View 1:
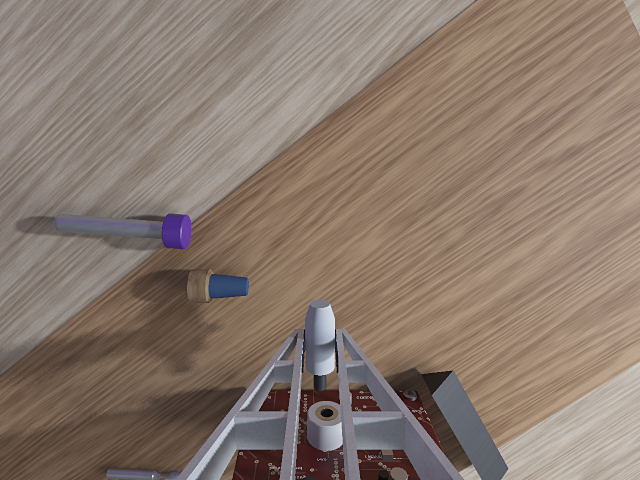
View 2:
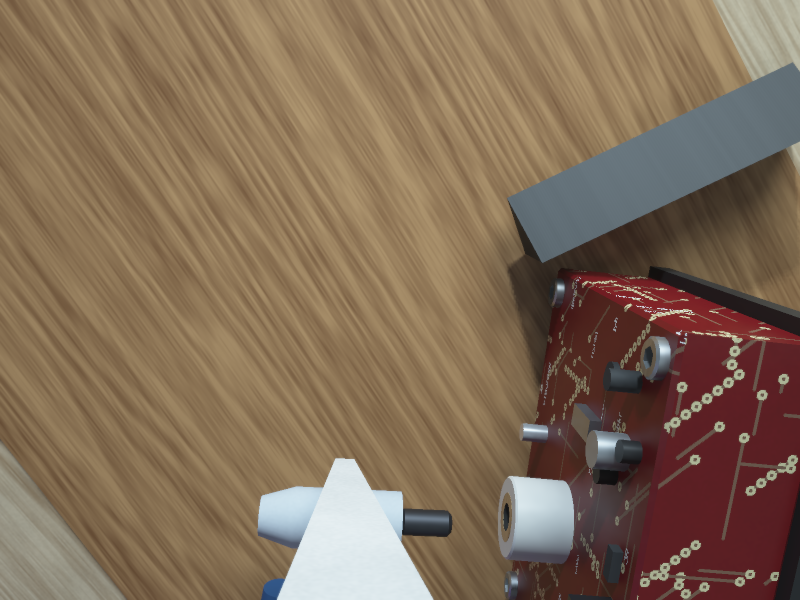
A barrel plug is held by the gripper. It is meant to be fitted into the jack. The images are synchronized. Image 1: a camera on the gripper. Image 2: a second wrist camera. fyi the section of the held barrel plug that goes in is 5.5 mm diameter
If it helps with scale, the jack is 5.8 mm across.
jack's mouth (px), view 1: x=326, y=412
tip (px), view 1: x=320, y=388
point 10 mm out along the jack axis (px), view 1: x=327, y=393
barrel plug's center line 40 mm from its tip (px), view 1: x=320, y=304
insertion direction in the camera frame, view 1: [-0.03, 0.97, 0.25]
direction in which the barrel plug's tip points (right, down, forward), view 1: [0.00, 0.96, 0.27]
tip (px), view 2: x=450, y=523
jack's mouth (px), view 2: x=506, y=516
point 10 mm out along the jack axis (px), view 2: x=459, y=513
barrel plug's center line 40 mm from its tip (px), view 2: x=261, y=515
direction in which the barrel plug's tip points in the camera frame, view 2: [0.99, 0.07, 0.10]
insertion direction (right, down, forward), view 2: [0.99, 0.10, 0.08]
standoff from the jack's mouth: 11 mm
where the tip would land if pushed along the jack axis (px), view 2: x=503, y=528
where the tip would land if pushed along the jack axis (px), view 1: x=319, y=410
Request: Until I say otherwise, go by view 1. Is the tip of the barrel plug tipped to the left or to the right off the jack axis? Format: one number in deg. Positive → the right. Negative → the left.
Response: +1
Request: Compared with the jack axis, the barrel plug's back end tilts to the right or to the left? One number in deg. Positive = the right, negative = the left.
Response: -1
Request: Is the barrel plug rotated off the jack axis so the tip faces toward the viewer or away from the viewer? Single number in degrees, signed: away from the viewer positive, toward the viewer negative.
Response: +2
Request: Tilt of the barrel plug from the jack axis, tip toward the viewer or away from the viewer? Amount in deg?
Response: away, 2 deg
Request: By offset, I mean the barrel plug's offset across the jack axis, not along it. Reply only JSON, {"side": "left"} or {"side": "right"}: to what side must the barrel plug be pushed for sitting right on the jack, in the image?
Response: {"side": "right"}
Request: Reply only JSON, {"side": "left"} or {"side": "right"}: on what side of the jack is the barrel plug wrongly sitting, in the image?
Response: {"side": "left"}
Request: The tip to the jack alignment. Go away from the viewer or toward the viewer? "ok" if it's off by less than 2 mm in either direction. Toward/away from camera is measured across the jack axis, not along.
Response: ok
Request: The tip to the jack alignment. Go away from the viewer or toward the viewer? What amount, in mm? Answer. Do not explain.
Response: toward, 1 mm
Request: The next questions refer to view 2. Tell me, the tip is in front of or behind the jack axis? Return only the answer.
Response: behind
